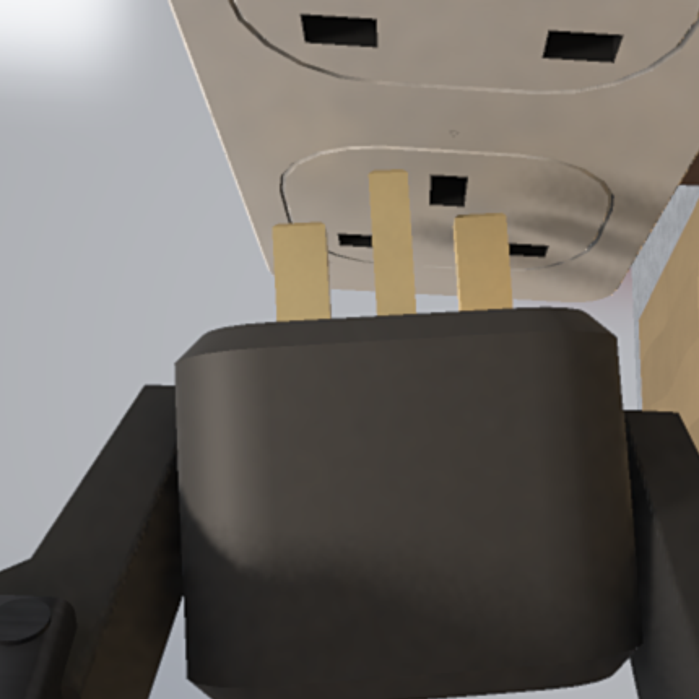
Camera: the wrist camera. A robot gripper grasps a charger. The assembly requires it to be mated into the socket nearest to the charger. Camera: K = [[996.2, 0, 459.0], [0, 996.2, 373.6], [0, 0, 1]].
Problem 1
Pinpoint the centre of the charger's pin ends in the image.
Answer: [389, 199]
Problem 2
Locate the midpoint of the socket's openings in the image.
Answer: [445, 217]
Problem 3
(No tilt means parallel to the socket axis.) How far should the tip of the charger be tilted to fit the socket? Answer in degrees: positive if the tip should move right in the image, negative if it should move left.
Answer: +7°
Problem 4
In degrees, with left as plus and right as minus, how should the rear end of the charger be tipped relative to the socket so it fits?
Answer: +7°
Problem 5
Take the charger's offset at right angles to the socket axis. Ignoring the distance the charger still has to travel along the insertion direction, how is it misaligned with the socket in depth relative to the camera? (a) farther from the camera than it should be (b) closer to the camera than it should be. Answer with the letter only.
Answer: b
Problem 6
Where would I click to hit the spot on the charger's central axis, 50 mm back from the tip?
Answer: [416, 649]
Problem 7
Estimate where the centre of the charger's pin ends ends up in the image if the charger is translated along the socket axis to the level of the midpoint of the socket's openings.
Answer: [391, 163]
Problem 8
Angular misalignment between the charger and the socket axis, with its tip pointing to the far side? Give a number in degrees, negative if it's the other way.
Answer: -9
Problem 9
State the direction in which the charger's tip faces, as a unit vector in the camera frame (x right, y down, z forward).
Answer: [-0.07, -0.99, 0.10]
